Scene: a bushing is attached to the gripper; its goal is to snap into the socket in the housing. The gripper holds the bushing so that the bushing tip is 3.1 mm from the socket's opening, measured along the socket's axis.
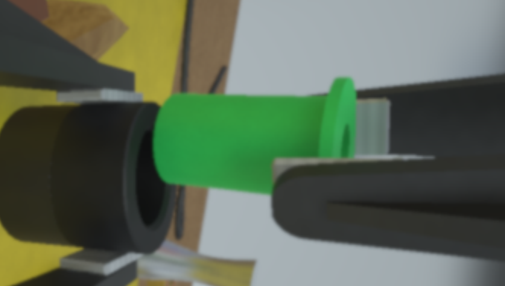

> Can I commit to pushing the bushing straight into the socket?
Not yet. Tilt the bushing's back end 4° toward the top of the picture and 7° further from the camera, pivoting on its tip. Move the bushing 8 mm toward the bottom of the picture and 3 mm nearer to the camera. Then push it straight in.
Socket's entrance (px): (155, 177)
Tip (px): (174, 138)
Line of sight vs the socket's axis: 70°
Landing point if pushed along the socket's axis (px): (160, 138)
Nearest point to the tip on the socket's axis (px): (169, 178)
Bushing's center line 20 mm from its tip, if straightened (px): (272, 138)
